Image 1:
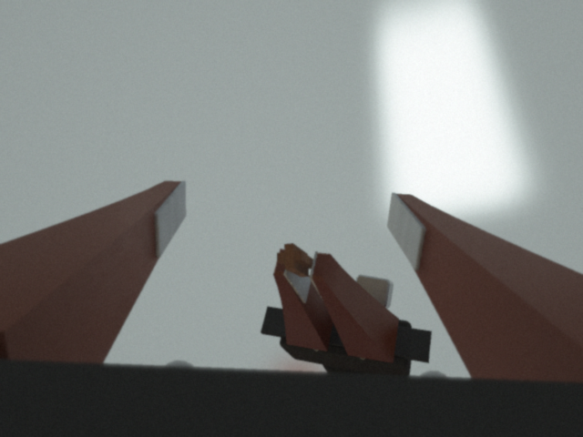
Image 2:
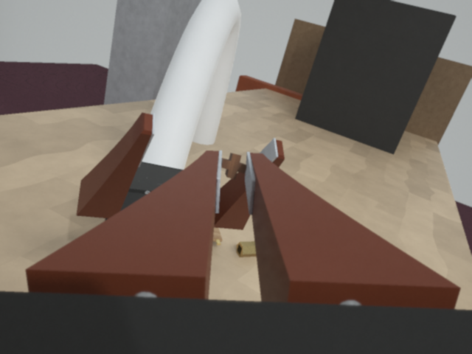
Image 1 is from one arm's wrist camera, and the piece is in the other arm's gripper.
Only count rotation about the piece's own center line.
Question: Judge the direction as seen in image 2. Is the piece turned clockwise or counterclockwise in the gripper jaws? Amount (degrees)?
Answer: clockwise, 11 degrees

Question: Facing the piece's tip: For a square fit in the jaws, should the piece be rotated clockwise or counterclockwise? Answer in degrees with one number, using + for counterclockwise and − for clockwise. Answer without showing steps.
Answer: -11

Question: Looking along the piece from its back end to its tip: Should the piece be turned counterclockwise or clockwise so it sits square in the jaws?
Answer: counterclockwise

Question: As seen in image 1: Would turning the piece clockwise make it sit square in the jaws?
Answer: yes
